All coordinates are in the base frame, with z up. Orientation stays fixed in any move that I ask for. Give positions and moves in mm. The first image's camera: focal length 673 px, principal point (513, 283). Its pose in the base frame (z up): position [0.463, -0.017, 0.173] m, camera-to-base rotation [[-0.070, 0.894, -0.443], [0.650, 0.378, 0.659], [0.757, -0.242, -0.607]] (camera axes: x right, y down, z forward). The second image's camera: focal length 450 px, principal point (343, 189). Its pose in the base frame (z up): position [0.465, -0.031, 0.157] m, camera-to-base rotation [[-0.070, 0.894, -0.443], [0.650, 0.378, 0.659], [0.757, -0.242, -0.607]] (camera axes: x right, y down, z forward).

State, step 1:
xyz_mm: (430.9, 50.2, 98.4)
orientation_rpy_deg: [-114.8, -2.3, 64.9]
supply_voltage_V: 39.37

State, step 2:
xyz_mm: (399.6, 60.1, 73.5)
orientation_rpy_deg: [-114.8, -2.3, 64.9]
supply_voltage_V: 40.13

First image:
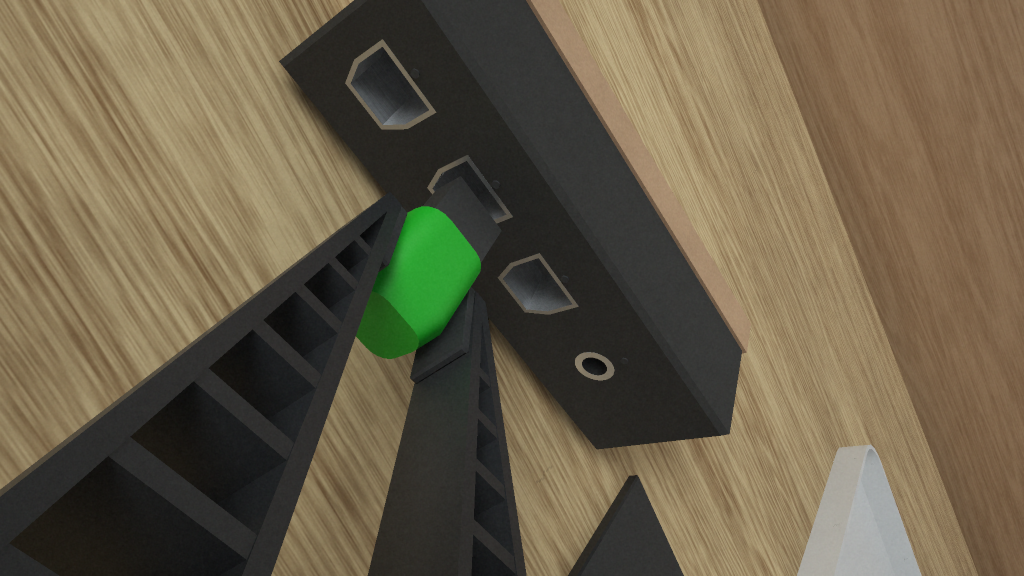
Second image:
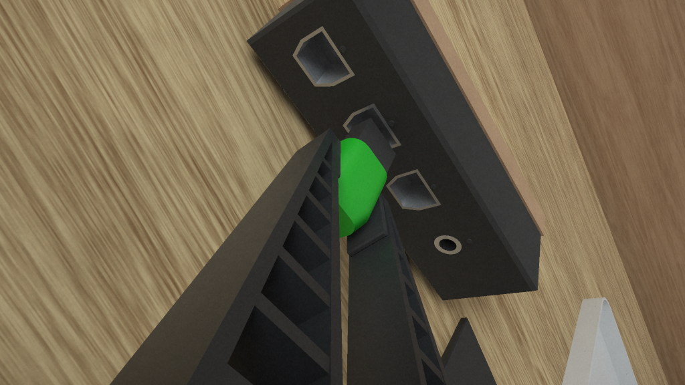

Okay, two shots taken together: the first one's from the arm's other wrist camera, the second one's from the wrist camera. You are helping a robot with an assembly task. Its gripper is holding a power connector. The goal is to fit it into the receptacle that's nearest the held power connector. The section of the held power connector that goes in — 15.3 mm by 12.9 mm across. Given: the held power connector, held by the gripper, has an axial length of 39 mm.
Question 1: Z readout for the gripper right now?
73.5 mm
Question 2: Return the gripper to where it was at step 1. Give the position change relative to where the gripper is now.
(31.3, -9.9, 24.9)
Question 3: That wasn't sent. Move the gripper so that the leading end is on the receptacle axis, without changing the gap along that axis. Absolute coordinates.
(399.4, 59.6, 71.8)
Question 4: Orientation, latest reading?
[-114.8, -2.3, 64.9]
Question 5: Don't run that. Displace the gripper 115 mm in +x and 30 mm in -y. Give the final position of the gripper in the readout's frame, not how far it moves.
(514.6, 30.1, 73.5)
